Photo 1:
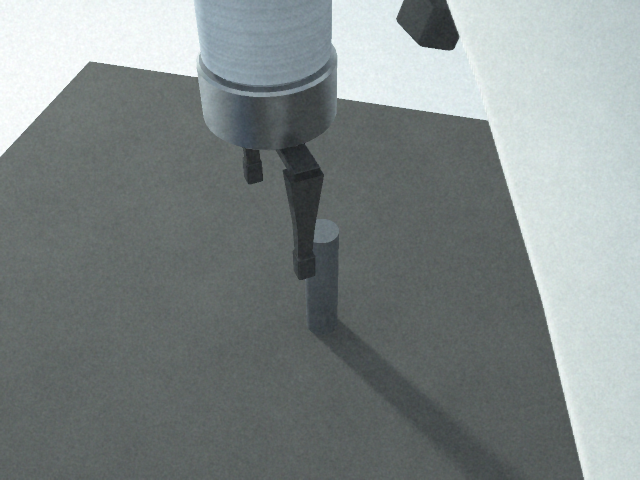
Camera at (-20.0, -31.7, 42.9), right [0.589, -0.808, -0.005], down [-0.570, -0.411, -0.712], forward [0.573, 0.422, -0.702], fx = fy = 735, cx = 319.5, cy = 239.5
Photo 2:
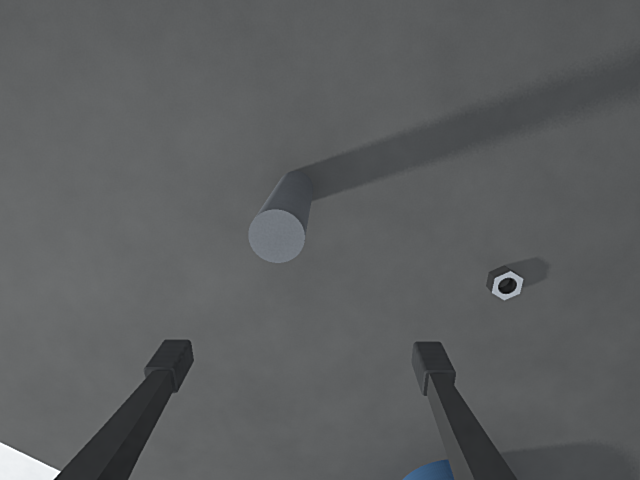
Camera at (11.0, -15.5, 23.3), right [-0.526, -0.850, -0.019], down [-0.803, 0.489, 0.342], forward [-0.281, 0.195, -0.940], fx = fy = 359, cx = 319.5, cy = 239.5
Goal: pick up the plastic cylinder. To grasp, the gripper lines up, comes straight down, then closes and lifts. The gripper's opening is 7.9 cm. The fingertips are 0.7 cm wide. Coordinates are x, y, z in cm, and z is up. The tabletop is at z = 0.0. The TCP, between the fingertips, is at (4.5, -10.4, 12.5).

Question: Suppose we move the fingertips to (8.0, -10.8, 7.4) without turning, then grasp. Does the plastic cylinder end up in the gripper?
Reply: Yes
